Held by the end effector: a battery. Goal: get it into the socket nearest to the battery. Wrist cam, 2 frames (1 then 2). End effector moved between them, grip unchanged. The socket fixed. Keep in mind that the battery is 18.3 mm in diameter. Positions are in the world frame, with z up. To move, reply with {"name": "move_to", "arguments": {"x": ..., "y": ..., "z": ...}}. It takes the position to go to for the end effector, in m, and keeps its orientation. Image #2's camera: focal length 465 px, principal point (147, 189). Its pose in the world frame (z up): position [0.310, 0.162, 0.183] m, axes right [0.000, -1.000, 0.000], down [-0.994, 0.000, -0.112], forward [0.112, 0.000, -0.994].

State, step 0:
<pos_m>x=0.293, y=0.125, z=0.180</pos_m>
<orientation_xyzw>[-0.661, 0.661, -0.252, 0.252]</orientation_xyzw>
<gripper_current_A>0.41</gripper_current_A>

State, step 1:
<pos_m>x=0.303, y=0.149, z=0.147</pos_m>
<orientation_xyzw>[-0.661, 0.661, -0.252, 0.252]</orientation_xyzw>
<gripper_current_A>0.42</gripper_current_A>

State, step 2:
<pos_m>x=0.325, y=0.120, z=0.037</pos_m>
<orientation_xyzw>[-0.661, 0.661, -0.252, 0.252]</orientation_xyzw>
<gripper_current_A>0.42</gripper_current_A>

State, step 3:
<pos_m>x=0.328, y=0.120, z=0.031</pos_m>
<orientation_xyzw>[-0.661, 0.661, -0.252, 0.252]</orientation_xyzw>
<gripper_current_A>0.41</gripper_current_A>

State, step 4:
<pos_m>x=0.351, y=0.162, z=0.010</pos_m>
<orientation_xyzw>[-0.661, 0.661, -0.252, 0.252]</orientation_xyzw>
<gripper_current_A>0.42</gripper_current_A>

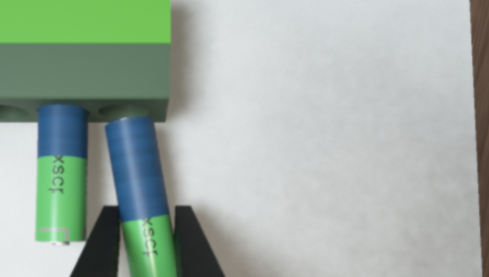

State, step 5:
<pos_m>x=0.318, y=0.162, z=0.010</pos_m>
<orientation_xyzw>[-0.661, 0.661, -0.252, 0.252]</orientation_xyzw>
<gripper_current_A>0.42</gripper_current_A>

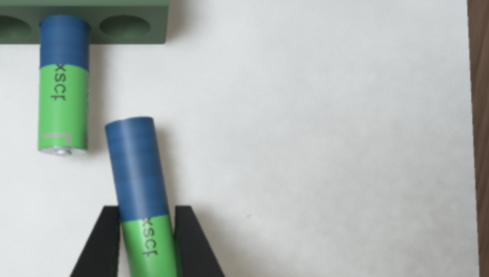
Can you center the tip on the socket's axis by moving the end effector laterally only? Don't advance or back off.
{"name": "move_to", "arguments": {"x": 0.318, "y": 0.164, "z": 0.010}}

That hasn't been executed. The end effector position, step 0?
x=0.293, y=0.125, z=0.180
